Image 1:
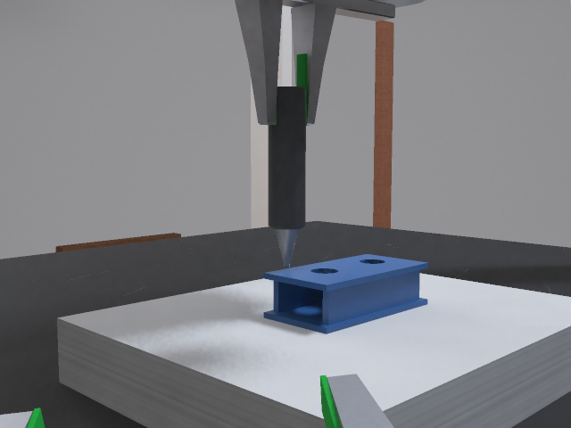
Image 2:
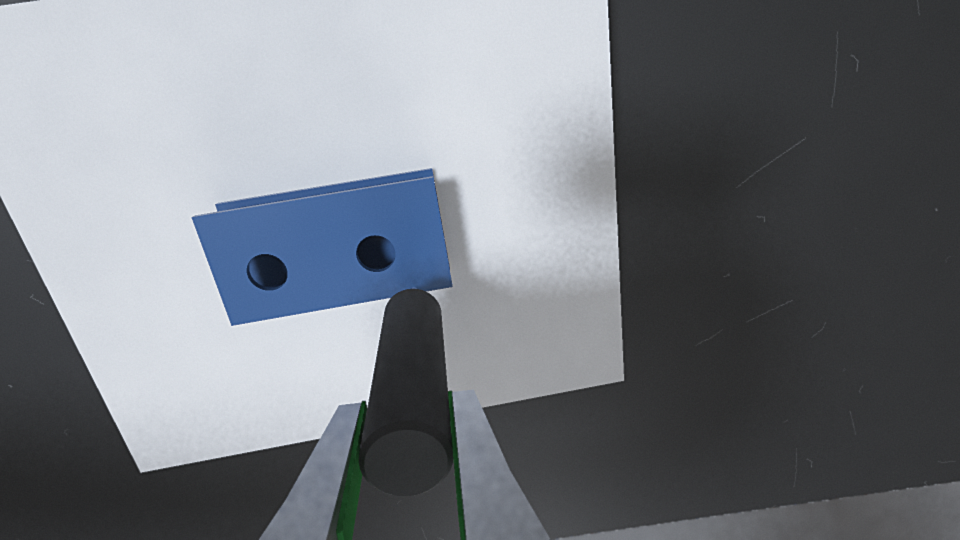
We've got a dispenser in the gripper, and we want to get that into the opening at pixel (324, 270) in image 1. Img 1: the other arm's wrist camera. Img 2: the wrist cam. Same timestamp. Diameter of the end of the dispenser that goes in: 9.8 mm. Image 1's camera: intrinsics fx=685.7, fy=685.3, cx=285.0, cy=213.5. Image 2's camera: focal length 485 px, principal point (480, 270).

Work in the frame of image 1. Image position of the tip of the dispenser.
(286, 266)
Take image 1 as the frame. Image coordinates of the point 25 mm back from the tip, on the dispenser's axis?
(286, 206)
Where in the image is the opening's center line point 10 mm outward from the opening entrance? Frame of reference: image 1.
(324, 246)
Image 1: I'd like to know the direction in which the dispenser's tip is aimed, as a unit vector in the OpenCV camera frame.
[0.00, 0.99, 0.10]
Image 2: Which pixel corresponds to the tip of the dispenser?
(414, 290)
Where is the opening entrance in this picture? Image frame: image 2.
(375, 253)
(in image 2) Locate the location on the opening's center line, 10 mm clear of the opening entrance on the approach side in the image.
(372, 265)
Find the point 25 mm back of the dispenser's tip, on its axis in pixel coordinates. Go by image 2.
(412, 328)
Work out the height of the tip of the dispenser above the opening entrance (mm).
1.3 mm
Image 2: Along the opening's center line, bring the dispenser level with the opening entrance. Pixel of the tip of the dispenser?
(414, 288)
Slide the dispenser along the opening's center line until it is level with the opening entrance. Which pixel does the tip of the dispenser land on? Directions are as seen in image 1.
(286, 269)
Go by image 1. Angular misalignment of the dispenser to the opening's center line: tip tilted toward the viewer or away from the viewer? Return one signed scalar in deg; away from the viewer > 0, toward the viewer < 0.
0
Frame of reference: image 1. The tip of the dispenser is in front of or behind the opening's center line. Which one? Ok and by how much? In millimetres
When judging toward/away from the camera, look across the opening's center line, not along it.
behind, 2.4 mm
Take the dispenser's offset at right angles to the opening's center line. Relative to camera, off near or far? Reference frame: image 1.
Far
